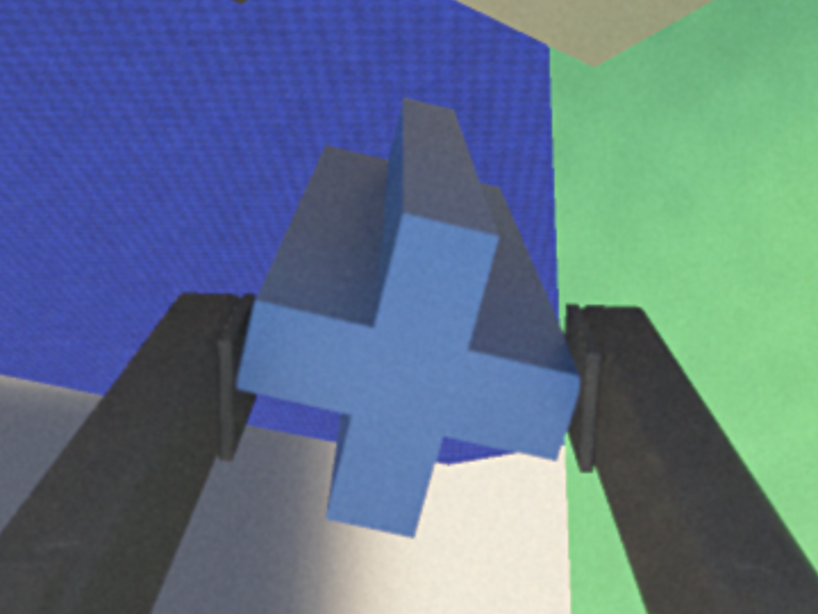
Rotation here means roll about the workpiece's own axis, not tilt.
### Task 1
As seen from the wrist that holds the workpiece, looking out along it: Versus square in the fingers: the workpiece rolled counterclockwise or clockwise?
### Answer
clockwise
